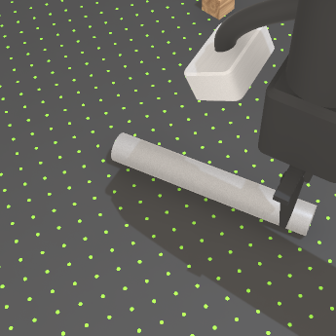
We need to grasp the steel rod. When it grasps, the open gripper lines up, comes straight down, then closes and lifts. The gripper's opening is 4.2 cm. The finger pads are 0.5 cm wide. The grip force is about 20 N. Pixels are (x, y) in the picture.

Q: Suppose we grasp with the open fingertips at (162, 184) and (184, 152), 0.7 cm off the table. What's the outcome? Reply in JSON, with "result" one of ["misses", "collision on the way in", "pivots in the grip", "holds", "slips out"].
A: {"result": "pivots in the grip"}
